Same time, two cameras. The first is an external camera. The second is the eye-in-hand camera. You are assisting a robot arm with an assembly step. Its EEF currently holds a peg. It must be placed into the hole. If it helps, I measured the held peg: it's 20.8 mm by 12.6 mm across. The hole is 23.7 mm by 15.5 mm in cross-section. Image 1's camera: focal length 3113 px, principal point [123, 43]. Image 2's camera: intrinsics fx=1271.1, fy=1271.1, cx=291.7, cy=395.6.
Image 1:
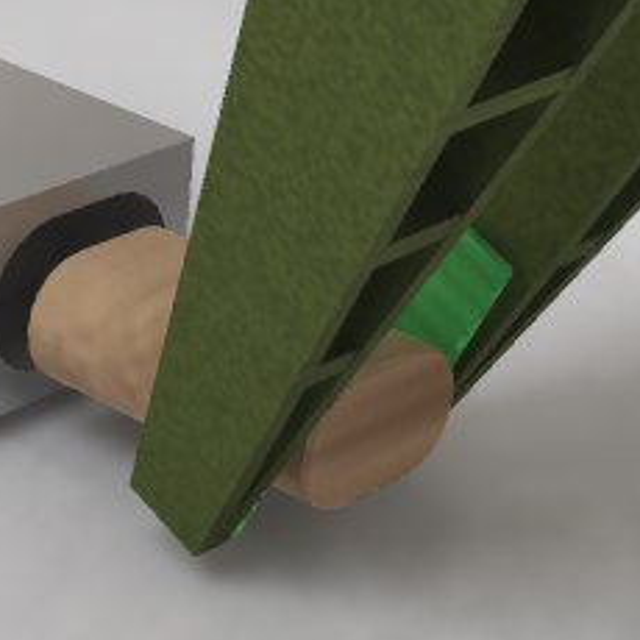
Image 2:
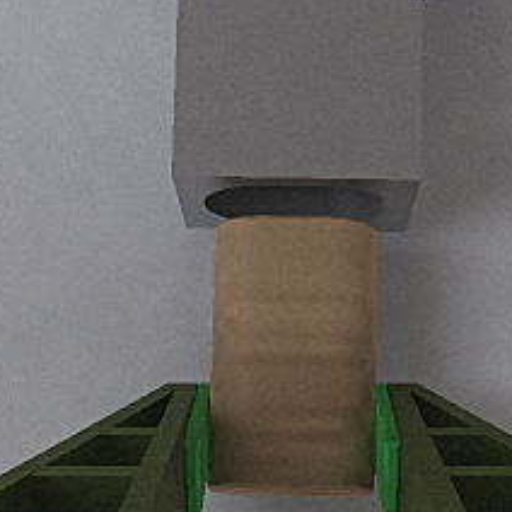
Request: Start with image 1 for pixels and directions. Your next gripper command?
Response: It's lined up and straight, so guide it straight in.
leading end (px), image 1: [103, 299]
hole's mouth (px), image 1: [80, 281]
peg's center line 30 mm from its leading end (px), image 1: [349, 413]
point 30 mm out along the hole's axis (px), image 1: [325, 393]
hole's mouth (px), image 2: [296, 205]
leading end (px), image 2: [296, 229]
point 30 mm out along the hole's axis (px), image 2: [292, 438]
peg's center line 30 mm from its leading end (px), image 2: [291, 462]
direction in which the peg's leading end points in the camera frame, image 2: [0.02, -0.99, 0.16]
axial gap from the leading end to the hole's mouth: 0.003 m
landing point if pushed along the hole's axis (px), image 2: [296, 207]
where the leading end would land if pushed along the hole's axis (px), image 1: [80, 289]
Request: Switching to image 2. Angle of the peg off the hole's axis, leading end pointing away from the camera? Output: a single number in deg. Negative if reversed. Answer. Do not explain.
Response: 0.0
